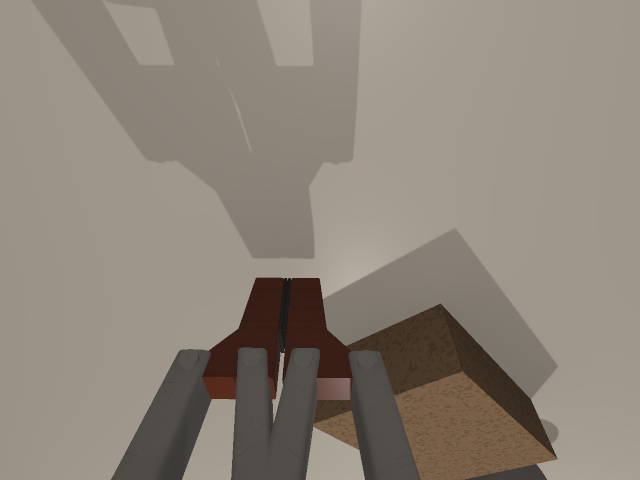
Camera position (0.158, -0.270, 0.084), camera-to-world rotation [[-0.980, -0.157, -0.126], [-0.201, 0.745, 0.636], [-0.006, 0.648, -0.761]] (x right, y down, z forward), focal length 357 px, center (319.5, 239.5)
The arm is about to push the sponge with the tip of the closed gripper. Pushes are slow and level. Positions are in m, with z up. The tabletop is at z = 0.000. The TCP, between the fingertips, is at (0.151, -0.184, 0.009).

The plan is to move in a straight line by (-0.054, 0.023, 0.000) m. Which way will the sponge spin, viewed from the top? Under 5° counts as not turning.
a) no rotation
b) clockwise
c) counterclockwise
b

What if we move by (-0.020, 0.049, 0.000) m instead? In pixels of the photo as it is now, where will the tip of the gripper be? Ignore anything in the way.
(319, 375)

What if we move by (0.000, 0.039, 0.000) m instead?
(273, 356)

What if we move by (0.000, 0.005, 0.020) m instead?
(280, 354)

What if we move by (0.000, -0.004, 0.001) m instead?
(290, 284)

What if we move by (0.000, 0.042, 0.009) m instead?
(270, 380)
